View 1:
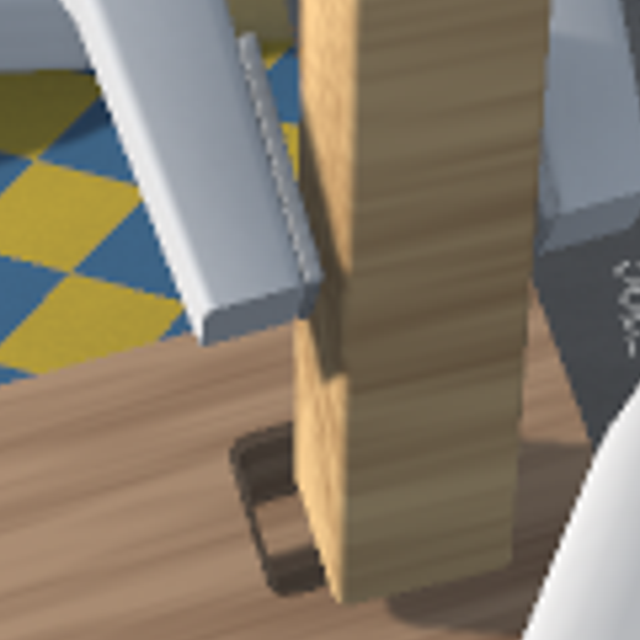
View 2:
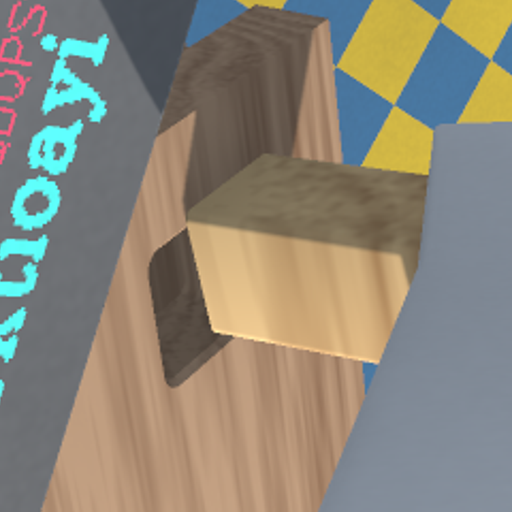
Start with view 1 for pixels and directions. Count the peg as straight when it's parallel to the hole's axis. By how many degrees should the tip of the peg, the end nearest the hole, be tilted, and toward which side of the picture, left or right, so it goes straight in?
6° to the right
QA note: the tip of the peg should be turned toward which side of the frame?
Right
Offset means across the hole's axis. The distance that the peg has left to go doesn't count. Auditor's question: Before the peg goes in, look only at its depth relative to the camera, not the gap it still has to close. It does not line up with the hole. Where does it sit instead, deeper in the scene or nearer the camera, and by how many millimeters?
Nearer the camera, 3.2 mm
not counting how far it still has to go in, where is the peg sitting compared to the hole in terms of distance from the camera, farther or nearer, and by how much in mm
nearer, 3.2 mm
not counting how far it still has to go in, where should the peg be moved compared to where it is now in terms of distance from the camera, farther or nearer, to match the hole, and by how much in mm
farther, 3.2 mm
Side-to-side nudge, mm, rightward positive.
-3.1 mm
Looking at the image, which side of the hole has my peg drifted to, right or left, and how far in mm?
Right, 3.1 mm
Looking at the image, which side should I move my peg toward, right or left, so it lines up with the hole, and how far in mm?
Left, 3.1 mm
